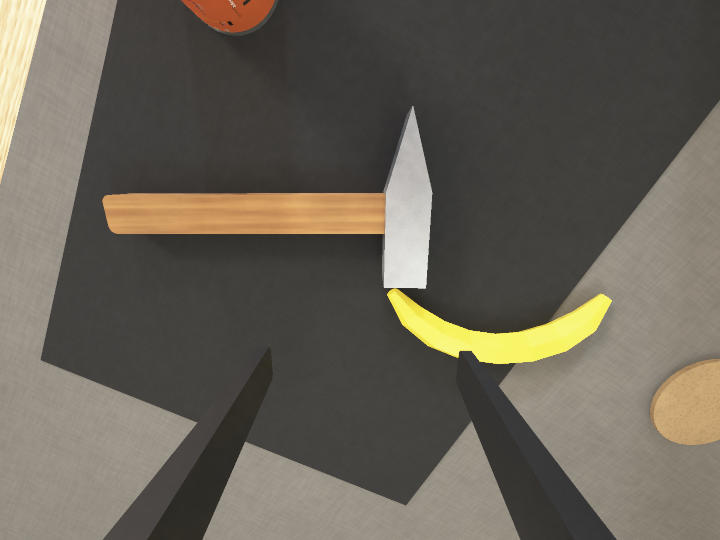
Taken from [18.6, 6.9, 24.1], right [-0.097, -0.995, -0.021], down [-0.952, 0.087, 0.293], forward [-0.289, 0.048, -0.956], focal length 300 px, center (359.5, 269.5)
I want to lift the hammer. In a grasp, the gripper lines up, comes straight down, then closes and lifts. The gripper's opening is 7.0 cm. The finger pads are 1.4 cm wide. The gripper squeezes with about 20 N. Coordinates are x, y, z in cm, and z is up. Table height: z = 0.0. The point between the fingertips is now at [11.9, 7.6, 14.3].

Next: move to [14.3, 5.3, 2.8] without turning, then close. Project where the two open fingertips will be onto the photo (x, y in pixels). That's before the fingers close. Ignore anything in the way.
[344, 237] and [442, 238]

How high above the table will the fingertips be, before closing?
2.8 cm

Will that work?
Yes.
